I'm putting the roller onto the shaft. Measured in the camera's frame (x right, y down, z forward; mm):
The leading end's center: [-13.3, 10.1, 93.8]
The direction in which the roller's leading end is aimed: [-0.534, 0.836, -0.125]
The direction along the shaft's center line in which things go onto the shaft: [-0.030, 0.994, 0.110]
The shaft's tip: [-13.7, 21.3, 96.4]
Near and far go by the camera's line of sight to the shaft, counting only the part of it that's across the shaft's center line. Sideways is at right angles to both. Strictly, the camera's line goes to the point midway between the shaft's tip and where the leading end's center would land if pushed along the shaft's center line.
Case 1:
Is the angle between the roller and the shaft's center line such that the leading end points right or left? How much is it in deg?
Left, 32°

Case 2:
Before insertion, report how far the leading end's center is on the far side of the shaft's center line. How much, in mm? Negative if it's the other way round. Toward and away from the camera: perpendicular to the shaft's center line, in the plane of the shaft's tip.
-1.3

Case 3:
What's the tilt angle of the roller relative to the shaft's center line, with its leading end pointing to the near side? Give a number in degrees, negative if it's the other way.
10
